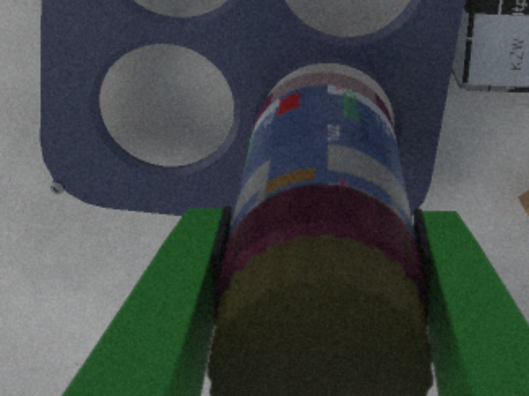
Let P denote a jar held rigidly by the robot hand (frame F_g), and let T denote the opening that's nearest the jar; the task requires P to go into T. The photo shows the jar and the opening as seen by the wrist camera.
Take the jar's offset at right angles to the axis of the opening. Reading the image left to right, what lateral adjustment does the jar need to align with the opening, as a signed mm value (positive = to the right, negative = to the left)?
+1.0 mm
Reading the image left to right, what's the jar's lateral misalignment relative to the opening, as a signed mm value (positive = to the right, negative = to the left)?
-1.0 mm
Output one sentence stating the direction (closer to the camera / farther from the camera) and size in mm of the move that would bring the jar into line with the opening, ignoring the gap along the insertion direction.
Move it 4.4 mm farther from the camera.
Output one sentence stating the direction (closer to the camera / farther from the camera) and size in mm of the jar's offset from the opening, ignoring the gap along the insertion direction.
The jar is 4.4 mm closer to the camera.
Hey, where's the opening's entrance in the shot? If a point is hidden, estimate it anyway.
(327, 127)
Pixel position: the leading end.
(323, 133)
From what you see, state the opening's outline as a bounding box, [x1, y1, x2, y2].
[260, 64, 394, 186]
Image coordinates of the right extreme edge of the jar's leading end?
(385, 134)
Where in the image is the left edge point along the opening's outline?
(260, 126)
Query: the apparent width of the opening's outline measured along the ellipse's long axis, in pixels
134 px
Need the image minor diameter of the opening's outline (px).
122 px
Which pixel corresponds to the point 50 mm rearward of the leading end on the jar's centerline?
(322, 243)
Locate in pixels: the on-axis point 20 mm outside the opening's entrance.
(327, 160)
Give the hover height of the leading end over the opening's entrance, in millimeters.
13.3 mm
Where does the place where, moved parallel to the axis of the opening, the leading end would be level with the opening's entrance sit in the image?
(323, 113)
